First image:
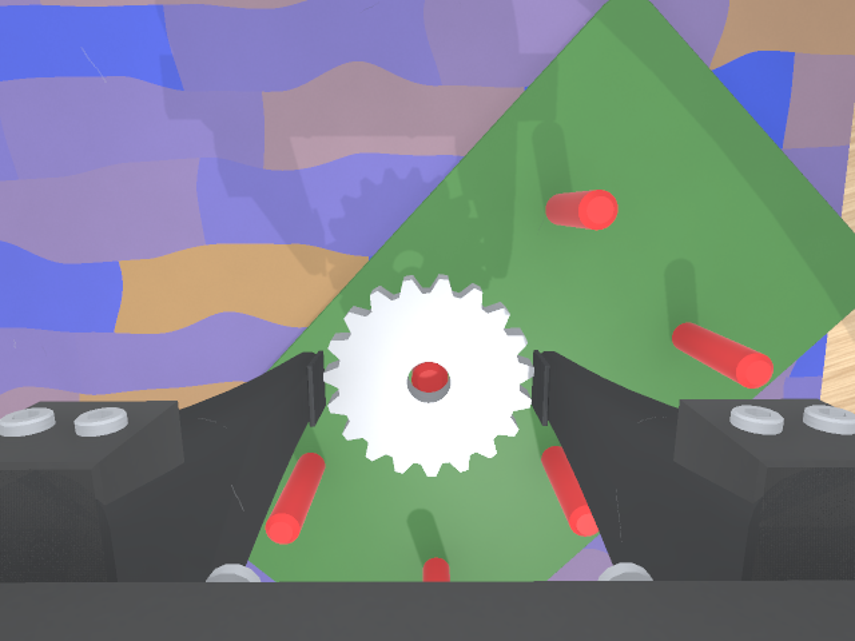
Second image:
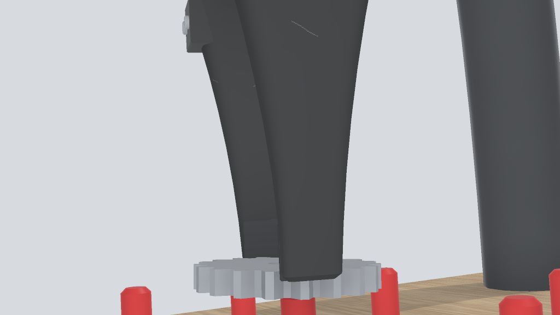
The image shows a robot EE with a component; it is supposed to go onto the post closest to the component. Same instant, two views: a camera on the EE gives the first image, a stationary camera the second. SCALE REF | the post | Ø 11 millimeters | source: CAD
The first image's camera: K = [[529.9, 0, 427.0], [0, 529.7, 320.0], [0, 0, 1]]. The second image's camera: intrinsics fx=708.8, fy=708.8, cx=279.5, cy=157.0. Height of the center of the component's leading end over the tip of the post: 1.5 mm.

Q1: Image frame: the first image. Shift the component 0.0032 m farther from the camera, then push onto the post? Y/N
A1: No. Tilt the component's rear end 3 degrees closer to the camera, pivoting on its leading end. Then make that move, and push it straight on.
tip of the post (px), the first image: (430, 381)
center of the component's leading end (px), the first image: (428, 373)
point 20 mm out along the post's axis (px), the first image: (430, 407)
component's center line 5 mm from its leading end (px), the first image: (428, 379)
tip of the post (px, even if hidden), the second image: (297, 291)
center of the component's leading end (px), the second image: (287, 287)
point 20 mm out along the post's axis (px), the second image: (294, 227)
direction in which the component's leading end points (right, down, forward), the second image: [0.01, 1.00, -0.07]
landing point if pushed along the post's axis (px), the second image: (287, 292)
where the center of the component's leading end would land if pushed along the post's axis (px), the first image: (428, 371)
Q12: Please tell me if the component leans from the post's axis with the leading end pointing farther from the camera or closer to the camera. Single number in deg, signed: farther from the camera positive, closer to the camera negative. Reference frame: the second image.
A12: 0
